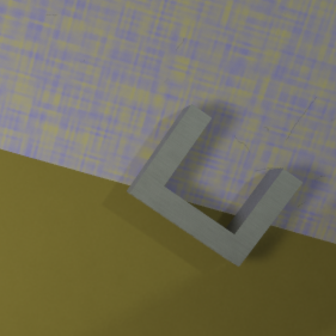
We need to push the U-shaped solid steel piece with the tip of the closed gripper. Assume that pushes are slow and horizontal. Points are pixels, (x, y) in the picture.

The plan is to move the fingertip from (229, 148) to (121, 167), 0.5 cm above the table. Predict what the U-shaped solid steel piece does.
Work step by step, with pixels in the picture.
In the picture, it goes mostly left.
The center of mass is at (204, 196).
The push's line passes above the center of mass.
Pushing left, above the center of mass, turns it counterclockwise.
Answer: It slides, and turns counterclockwise by about 40° (seen from above).
